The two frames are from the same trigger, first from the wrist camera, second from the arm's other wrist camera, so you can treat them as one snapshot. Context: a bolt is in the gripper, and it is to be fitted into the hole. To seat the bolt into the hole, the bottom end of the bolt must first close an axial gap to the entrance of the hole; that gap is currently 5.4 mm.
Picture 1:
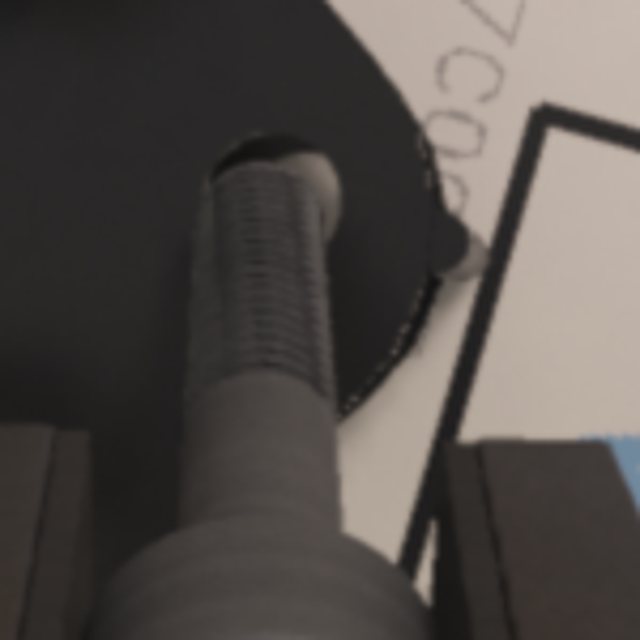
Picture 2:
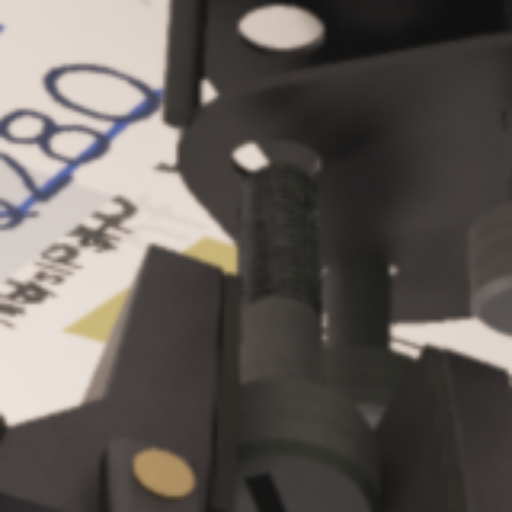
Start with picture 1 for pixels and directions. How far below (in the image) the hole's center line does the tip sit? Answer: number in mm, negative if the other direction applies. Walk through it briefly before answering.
Tip at (260, 216), hole at (270, 201)
Gap along the axis ≈ 5.4 mm
Pushed straight in, it lands at (271, 220)
Its miss has a component of 19.3 px down in the image
Scale that way ≈ 12.52 px/mm
Offset = 19.3 / 12.52 = 1.5 mm
So: 1.5
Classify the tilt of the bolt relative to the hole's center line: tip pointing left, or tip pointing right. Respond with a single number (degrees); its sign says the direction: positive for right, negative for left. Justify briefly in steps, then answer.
Tip at (260, 216)
30 mm back along its center line: (260, 441)
If it were straight, that would be at (181, 191)
The difference has a component of 66.5 px right
At about 15.87 px/mm, that's 66.5 / 15.87 = 4.2 mm
Its tail end leans asin(4.2 / 30) = 8° that way, so its tip points left
So: -8
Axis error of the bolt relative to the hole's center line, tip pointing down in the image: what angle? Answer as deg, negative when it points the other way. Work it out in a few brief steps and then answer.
Tip at (260, 216)
30 mm back along its center line: (260, 441)
If it were straight, that would be at (181, 191)
The difference has a component of 250.5 px down in the image
At about 16.32 px/mm, that's 250.5 / 16.32 = 15.3 mm
Its tail end leans asin(15.3 / 30) = 31° that way, so its tip points up in the image
So: -31
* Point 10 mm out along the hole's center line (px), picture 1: (249, 193)
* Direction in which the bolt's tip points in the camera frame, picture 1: [0.00, -0.38, 0.92]
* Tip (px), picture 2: (278, 195)
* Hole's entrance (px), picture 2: (276, 163)
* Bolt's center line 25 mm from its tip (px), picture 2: (278, 309)
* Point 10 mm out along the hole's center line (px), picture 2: (273, 234)
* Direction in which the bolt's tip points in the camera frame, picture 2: [-0.01, -0.62, 0.78]
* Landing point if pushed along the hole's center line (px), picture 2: (279, 157)
